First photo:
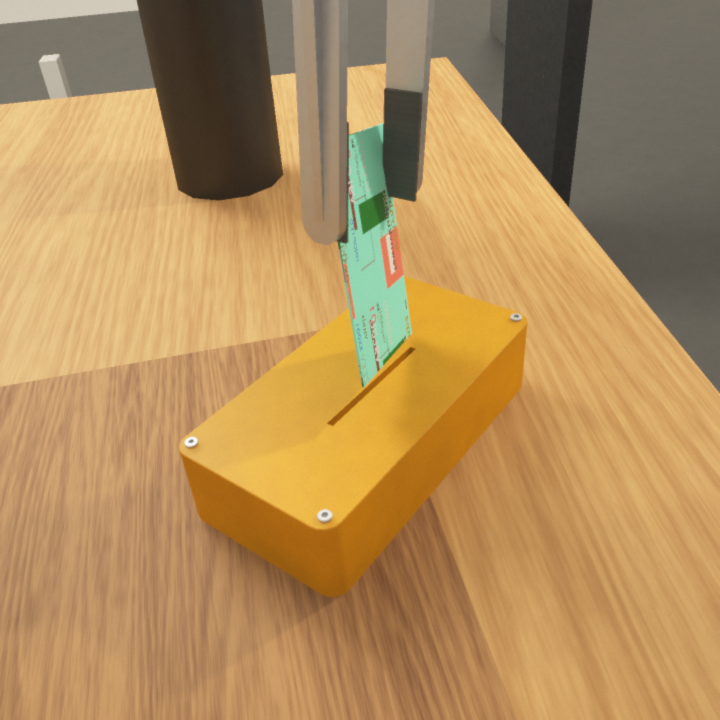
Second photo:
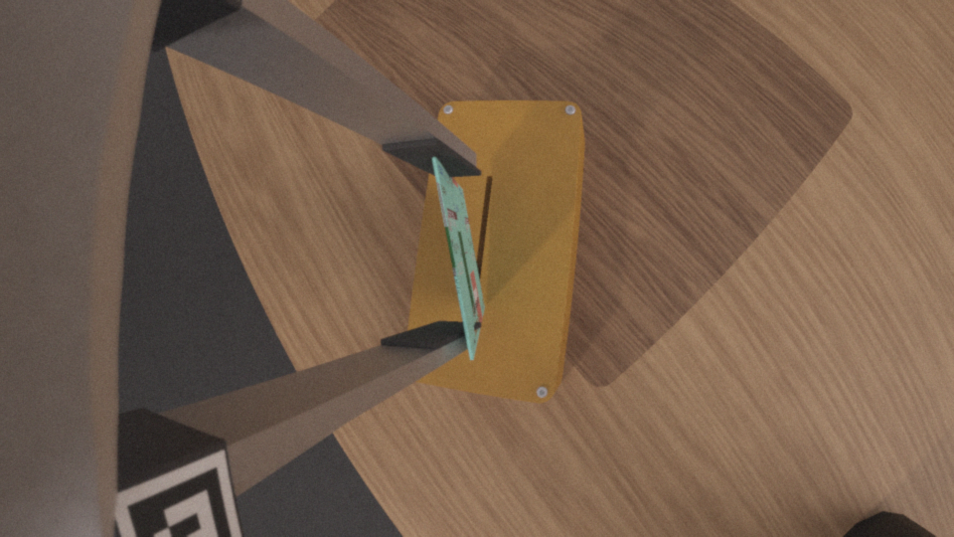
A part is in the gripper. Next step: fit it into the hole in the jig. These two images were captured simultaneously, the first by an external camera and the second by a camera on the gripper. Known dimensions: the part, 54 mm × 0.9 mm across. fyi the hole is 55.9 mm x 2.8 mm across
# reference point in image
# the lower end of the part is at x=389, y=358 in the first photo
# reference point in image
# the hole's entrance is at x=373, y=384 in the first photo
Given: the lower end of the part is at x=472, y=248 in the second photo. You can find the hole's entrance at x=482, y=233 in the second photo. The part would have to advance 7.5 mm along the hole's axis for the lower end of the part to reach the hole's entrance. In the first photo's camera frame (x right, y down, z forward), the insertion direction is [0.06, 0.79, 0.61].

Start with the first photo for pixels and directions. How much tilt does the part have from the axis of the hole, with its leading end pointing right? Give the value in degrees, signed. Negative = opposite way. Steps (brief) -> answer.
Leading end at x=389, y=358
50 mm back along its center line: x=369, y=233
If it were straight, that would be at x=383, y=246
The difference has a component of 12.4 px left
At about 2.78 px/mm, that's 12.4 / 2.78 = 4.5 mm
Its tail end leans asin(4.5 / 50) = 5° that way, so its leading end points right
Answer: 5
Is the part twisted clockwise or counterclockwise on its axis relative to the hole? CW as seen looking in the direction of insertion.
counterclockwise
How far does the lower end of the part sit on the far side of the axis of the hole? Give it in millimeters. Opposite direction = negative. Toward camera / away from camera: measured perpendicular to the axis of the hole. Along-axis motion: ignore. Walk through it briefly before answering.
The first photo: leading end at x=389, y=358, hole at x=373, y=384
The second photo: leading end at x=472, y=248, hole at x=482, y=233
Let g be the gap along the axis, d the offset away from the first photo's camera, and s the offset to the right in the first photo
s ≈ 6.5 mm
In the first photo it looks 9.5 mm out along the axis: 0.77 g + 0.63 d - 0.01 s = 9.5
In the second photo it looks -0.5 mm out along the axis: 0.32 g - 0.88 d + 0.35 s = -0.5
Solving: g = 7.6 mm, d = 5.9 mm
Answer: 5.9
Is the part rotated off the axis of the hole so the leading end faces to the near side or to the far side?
near side
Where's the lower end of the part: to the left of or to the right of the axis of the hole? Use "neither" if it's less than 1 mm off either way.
right
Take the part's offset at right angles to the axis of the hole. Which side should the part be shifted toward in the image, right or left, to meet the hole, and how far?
Left, 6.5 mm
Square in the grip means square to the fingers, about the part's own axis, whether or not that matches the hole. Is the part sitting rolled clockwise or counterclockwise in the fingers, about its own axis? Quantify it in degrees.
10 degrees counterclockwise
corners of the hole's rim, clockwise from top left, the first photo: x=326, y=423, x=410, y=346, x=416, y=348, x=332, y=426
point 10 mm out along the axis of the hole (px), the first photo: x=372, y=363
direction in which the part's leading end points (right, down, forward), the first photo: [0.15, 0.92, 0.36]
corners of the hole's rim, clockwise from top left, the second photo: x=487, y=175, x=492, y=176, x=478, y=293, x=472, y=292
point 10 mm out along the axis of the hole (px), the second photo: x=477, y=228
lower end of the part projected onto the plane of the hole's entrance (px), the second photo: x=477, y=251
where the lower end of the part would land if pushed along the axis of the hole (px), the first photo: x=389, y=373
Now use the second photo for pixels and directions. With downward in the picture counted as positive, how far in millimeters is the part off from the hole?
+8.4 mm
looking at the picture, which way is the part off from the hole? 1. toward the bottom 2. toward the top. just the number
1
